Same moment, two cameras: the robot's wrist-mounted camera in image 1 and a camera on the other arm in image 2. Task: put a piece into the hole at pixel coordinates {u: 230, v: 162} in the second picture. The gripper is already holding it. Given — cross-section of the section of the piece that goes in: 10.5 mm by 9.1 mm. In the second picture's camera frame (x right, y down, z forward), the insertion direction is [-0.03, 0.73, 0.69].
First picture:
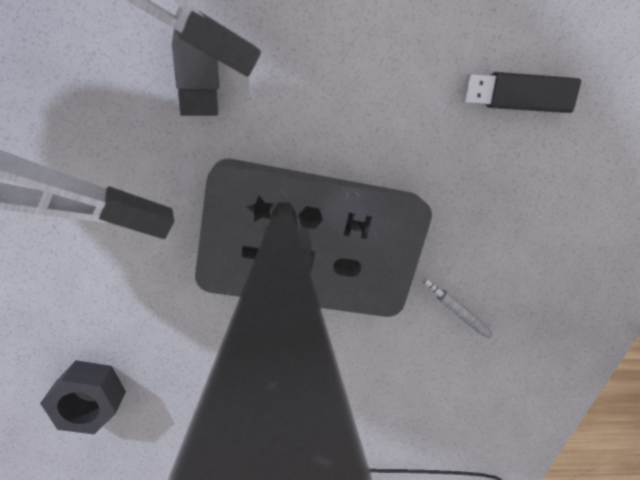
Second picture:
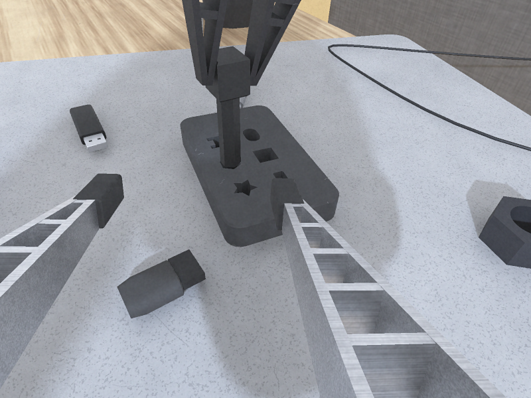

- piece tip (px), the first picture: [283, 212]
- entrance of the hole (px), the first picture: [310, 217]
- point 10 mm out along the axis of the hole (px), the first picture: [312, 225]
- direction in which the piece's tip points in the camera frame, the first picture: [-0.09, -0.36, 0.93]
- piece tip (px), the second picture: [230, 161]
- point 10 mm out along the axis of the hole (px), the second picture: [229, 148]
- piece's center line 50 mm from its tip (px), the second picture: [226, 66]
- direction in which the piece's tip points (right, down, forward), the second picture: [-0.03, 0.73, 0.69]
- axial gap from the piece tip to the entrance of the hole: 11.4 mm
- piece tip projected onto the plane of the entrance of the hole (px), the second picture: [231, 178]
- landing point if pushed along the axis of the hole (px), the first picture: [283, 205]

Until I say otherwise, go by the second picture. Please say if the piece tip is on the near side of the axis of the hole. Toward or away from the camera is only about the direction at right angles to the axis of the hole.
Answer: yes

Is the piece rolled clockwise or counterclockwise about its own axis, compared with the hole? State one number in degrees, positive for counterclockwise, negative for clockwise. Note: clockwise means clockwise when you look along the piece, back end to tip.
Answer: +7
